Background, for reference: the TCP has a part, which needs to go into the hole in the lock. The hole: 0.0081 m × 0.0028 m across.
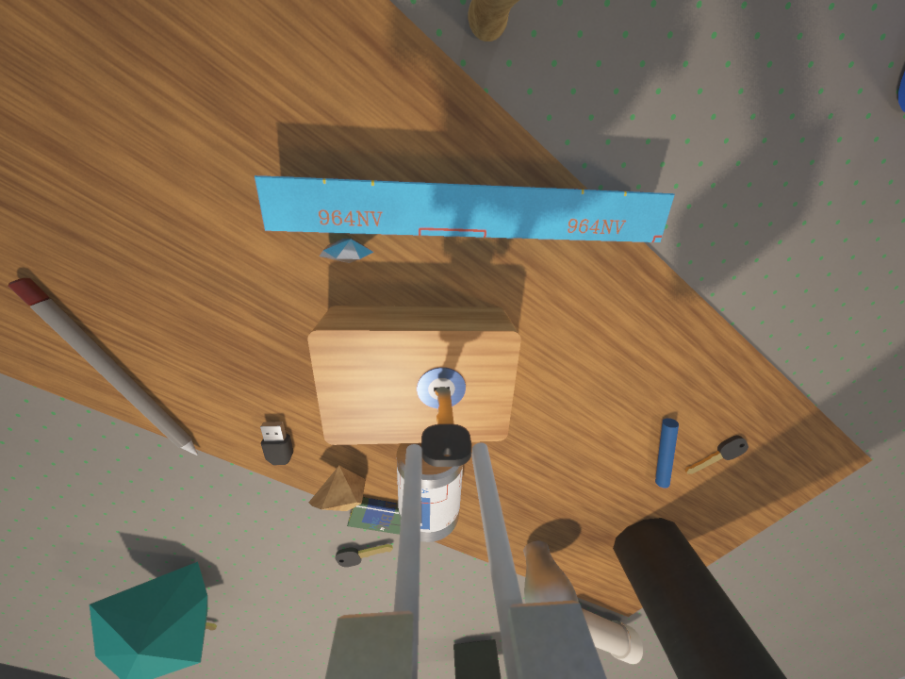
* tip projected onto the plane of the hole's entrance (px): (441, 384)
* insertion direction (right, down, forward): [-0.07, -0.42, 0.91]
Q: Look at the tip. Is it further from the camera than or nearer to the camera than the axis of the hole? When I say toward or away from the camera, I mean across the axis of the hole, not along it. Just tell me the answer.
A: nearer
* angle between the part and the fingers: 0°
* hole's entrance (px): (441, 389)
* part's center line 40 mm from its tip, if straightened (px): (446, 448)
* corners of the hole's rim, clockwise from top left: (433, 386), (449, 386), (449, 391), (433, 391)
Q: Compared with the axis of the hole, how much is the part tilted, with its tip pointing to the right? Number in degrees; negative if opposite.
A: 0
